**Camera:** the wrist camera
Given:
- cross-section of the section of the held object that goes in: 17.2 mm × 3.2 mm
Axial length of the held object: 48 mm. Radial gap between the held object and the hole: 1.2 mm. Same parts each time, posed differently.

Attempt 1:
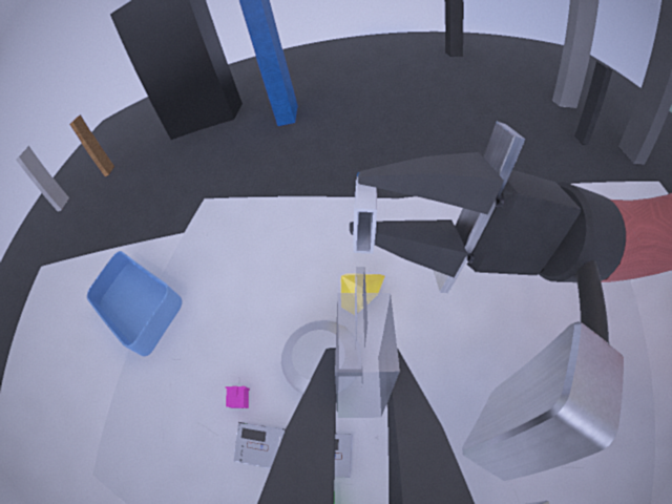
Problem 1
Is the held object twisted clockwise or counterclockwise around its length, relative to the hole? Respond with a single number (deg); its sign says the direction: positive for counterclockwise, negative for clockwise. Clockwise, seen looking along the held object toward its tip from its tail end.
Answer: 0.0

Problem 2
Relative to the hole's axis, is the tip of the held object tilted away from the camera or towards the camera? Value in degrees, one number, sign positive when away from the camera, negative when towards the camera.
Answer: 2.2

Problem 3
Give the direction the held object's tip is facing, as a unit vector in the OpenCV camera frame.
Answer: [0.02, -0.66, 0.75]

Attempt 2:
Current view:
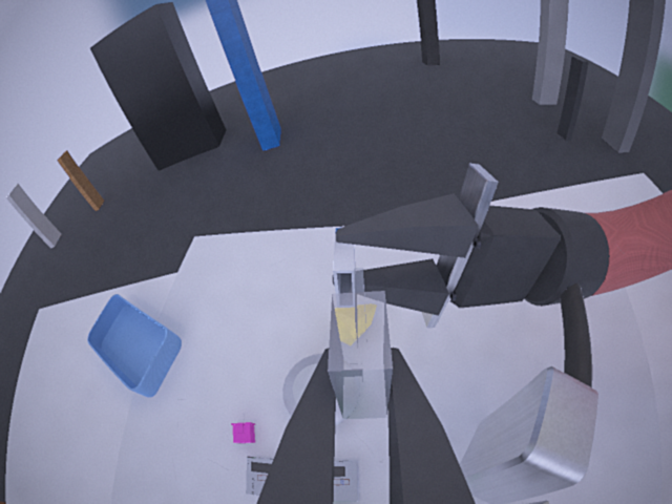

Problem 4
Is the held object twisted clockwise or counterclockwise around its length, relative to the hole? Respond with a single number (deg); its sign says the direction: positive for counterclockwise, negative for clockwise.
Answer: 2.1

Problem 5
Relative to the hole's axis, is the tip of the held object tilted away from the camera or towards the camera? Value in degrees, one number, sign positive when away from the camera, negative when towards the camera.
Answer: 0.4

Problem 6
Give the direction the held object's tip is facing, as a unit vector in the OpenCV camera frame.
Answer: [0.03, -0.65, 0.76]

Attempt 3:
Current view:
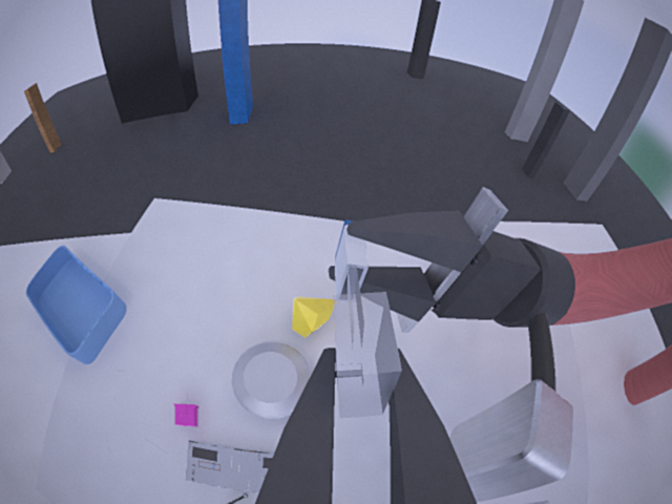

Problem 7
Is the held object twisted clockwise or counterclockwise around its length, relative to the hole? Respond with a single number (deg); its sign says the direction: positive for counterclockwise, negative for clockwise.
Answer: 12.4

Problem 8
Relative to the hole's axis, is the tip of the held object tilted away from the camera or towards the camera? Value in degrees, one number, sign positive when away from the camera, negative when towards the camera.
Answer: -0.8

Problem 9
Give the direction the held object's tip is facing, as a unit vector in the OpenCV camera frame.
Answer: [-0.06, -0.68, 0.73]

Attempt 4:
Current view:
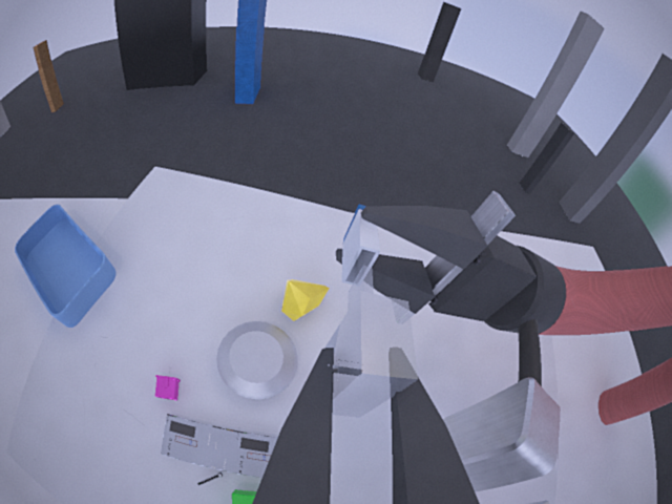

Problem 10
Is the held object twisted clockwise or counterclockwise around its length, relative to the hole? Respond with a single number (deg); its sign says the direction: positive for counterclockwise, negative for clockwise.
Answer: 0.0

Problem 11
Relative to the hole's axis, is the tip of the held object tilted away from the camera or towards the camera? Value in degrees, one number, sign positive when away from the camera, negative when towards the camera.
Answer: 0.1

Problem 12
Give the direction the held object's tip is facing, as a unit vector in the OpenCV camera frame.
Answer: [0.03, -0.69, 0.73]

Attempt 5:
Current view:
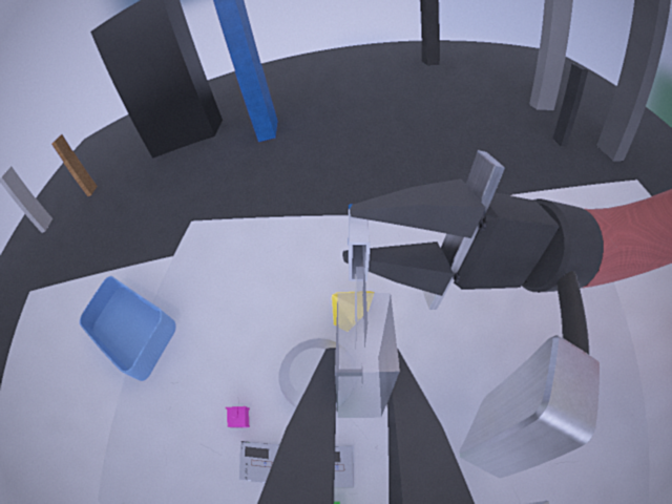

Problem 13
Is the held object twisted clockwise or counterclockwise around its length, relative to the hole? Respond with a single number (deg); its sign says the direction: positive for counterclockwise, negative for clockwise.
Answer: 0.0

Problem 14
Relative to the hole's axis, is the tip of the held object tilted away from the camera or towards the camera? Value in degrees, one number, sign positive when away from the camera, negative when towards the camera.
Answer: 0.0

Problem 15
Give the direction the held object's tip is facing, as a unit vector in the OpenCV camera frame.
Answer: [0.02, -0.66, 0.75]

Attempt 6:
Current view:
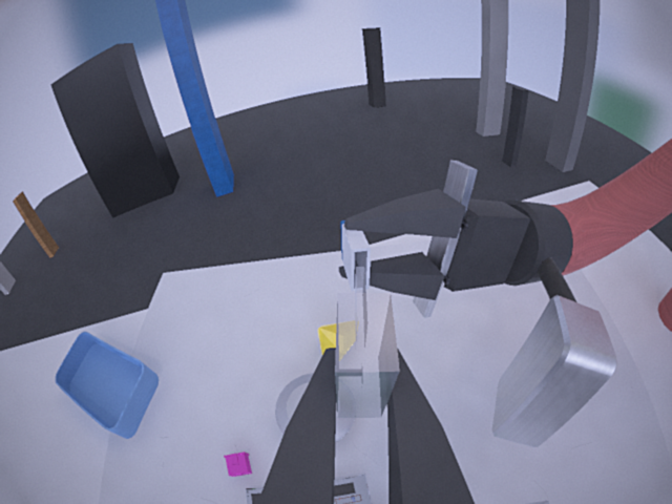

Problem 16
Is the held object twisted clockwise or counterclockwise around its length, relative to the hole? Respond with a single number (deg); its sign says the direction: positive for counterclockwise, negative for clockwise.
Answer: 0.0

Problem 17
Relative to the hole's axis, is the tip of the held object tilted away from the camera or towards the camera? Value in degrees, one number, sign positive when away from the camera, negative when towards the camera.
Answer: -6.5

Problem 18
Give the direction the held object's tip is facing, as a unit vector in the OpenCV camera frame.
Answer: [0.02, -0.66, 0.75]

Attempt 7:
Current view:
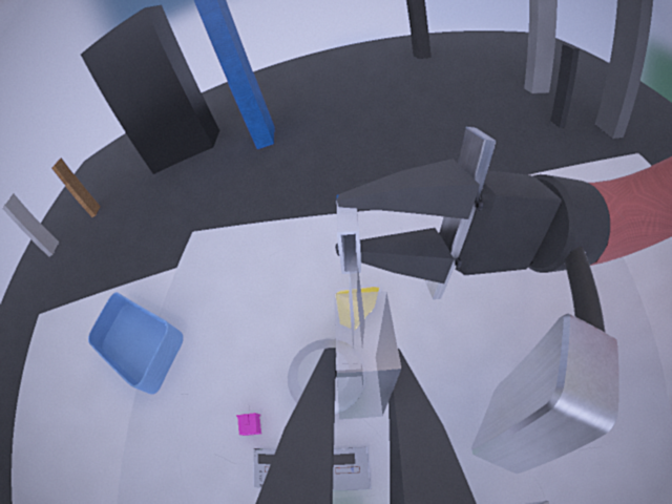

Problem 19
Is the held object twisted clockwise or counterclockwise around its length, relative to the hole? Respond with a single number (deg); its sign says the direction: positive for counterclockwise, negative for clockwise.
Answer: -4.5

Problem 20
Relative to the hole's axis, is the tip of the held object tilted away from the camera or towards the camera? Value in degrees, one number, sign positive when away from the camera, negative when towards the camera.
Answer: 0.1

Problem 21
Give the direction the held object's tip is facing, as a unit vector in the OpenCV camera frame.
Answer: [-0.04, -0.66, 0.75]

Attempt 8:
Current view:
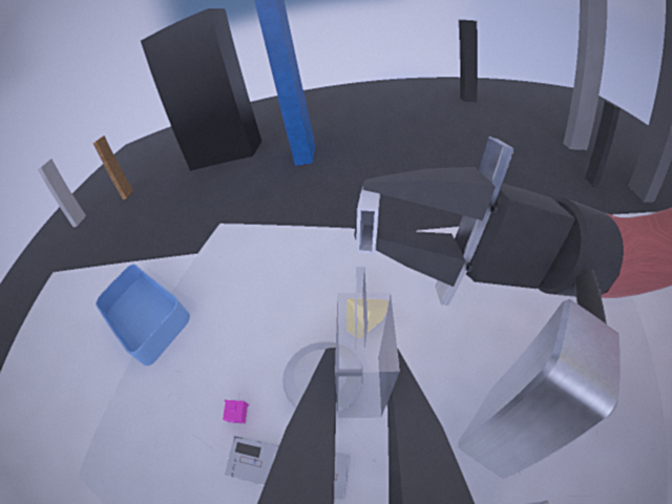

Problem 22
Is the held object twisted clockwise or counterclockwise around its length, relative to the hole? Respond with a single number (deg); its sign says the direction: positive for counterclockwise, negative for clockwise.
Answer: 0.0

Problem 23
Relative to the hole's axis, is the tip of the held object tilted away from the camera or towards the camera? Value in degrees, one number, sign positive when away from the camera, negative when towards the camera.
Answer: -5.9

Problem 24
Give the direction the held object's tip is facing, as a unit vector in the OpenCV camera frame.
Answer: [0.02, -0.66, 0.75]
